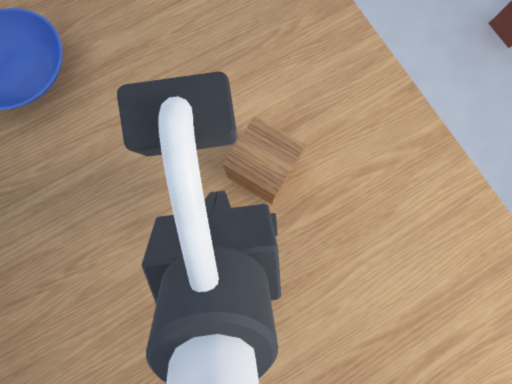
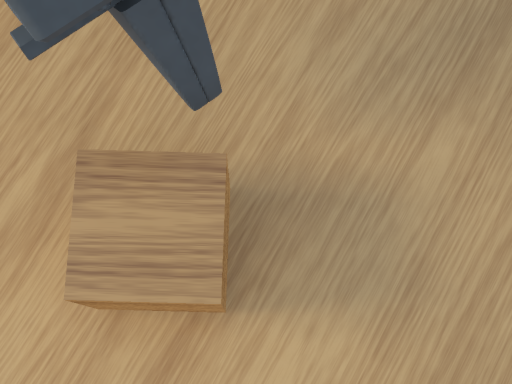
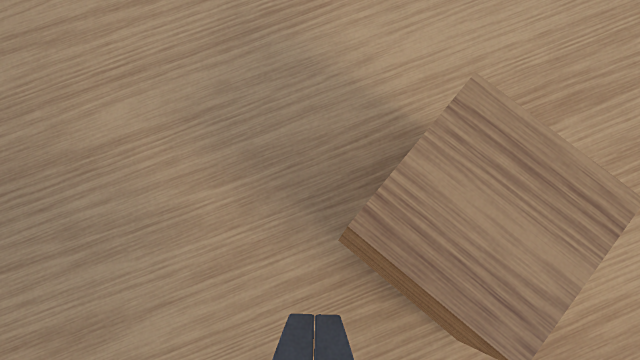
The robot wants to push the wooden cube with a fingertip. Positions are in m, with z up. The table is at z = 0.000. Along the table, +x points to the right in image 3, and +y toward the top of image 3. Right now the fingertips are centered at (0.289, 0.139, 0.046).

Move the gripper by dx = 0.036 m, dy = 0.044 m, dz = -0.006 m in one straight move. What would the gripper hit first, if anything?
The wooden cube

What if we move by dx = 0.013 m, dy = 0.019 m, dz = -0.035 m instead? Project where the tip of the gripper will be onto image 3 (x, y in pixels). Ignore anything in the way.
(352, 253)
